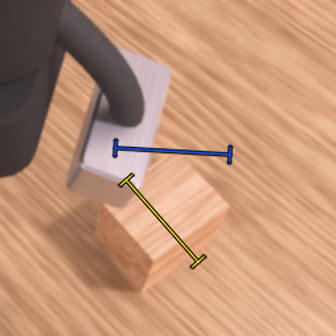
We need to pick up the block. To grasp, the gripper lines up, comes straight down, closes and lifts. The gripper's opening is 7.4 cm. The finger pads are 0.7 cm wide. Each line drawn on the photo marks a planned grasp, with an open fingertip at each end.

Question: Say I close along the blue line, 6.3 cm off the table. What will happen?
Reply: The fingers miss it, and close on air.
